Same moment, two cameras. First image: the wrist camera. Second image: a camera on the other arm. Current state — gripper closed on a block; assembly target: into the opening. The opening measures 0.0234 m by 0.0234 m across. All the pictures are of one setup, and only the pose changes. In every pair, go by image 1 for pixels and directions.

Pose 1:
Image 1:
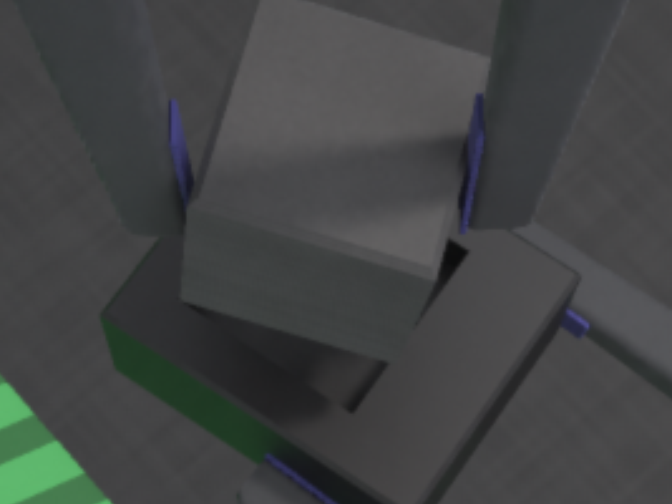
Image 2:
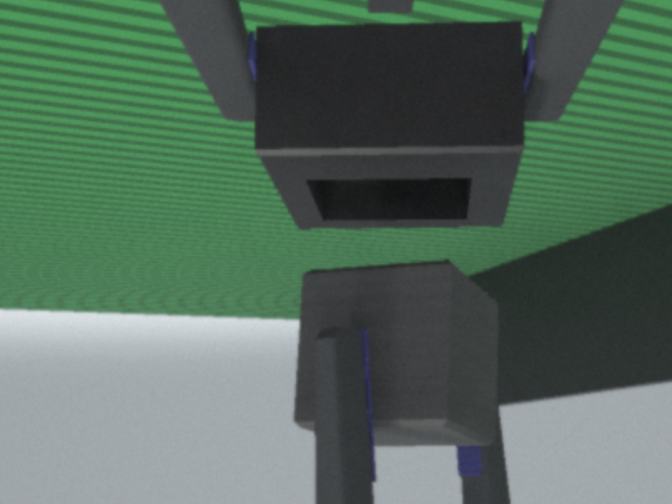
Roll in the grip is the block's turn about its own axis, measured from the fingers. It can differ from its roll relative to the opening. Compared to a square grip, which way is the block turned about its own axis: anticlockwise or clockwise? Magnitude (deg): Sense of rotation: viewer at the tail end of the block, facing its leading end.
clockwise, 16°

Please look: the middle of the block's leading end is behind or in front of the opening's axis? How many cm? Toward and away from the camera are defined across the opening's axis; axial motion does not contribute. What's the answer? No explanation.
in front, 0.15 cm

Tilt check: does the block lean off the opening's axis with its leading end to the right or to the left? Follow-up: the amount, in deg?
left, 5°

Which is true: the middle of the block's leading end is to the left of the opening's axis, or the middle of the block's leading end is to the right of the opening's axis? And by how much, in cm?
left, 0.11 cm

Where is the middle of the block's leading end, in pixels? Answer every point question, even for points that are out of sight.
[316, 236]

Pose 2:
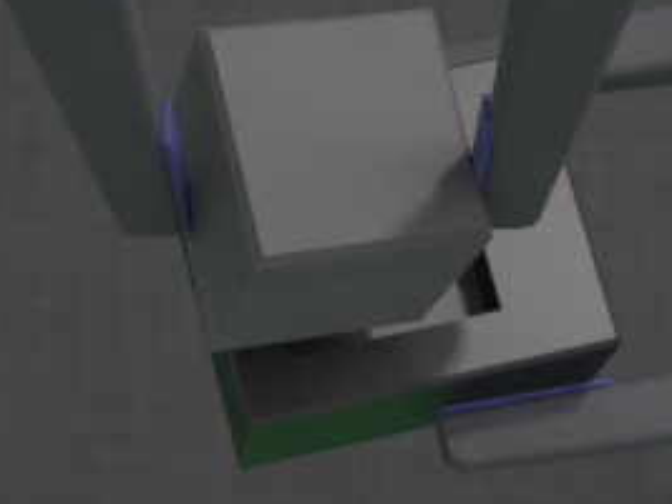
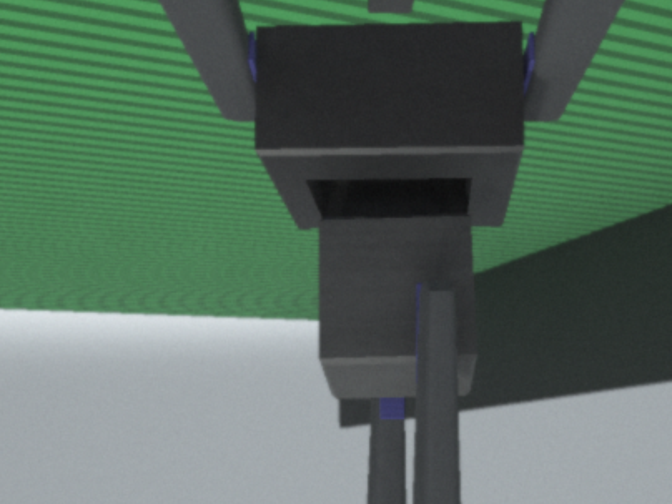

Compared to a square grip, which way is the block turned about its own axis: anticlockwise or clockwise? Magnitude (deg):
anticlockwise, 13°

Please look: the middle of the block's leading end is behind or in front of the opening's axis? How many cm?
in front, 0.44 cm

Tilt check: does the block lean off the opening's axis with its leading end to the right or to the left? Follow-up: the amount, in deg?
left, 9°

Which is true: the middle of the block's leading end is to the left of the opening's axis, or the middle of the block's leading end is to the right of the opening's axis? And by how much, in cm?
left, 0.78 cm

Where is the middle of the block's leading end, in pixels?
[290, 235]

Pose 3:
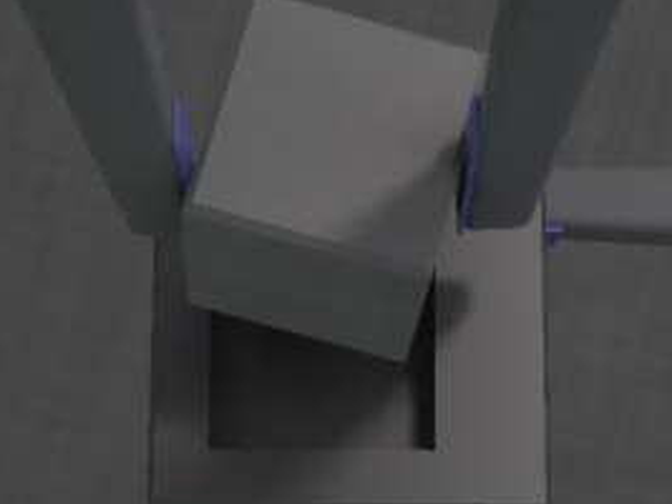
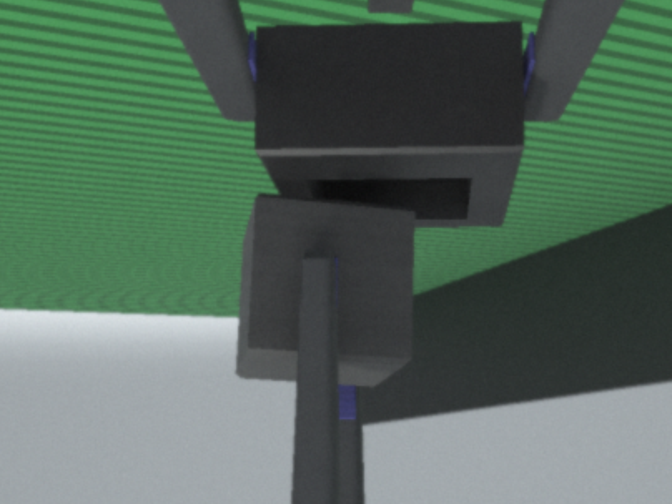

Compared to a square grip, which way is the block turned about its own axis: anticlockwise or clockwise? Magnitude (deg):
clockwise, 16°

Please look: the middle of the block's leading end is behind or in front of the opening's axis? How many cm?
behind, 1.02 cm

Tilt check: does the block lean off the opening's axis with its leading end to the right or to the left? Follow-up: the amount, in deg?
left, 4°

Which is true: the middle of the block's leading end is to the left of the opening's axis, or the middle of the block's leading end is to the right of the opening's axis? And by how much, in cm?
right, 0.07 cm

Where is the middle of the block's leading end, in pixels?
[325, 235]

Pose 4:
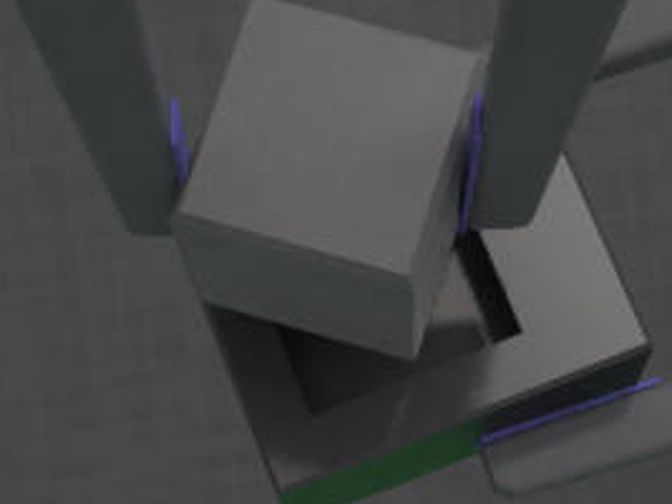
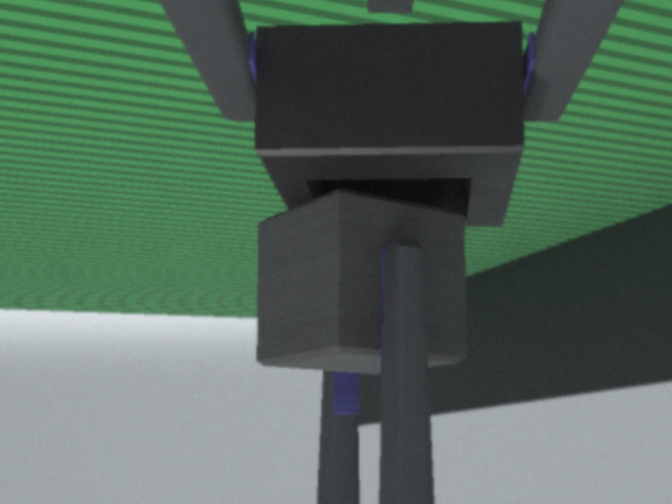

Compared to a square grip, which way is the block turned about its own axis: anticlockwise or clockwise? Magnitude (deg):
clockwise, 19°

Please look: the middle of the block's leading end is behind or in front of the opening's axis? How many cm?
behind, 0.43 cm

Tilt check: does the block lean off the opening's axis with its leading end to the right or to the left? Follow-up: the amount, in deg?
0°

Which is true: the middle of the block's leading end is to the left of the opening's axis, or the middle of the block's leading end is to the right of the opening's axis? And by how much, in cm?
left, 0.30 cm

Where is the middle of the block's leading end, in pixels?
[341, 231]
